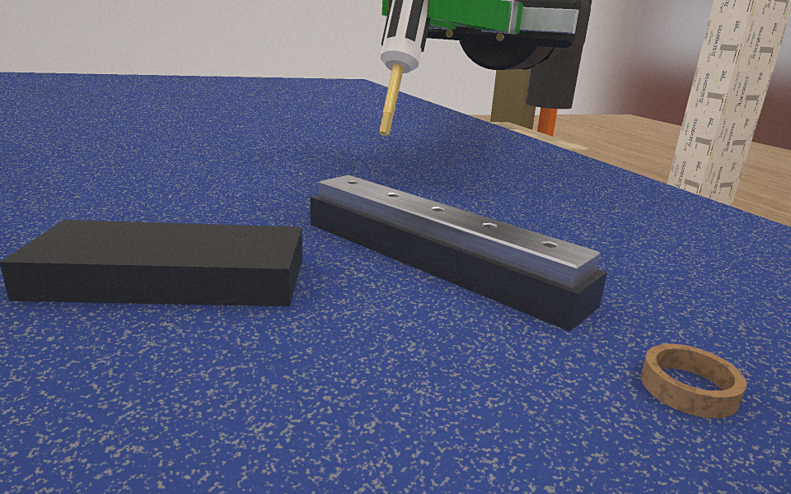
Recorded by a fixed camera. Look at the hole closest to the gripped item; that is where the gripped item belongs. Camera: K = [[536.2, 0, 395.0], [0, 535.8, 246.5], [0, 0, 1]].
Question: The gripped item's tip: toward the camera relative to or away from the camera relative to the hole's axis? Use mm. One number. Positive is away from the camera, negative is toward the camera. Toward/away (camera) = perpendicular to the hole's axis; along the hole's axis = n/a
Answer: -5.4

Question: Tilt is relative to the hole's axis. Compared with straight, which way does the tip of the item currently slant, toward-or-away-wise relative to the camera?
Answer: Toward the camera

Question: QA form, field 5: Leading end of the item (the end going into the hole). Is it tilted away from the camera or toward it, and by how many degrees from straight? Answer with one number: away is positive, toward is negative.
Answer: -30°

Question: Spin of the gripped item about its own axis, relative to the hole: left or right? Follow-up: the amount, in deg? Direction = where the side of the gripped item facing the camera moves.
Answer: Unclear from this view: somewhere between 17° right and 58° right. I'd look again from closer, or from another side.
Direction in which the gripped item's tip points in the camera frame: [-0.20, 0.97, -0.13]
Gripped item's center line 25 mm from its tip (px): (394, 84)
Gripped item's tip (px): (383, 134)

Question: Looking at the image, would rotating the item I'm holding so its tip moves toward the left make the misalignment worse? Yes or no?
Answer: Yes

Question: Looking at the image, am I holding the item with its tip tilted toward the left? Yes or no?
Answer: Yes

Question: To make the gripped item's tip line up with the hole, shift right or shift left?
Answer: Right
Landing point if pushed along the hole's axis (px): (381, 197)
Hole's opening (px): (392, 194)
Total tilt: 31°
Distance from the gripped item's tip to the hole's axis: 7.9 mm
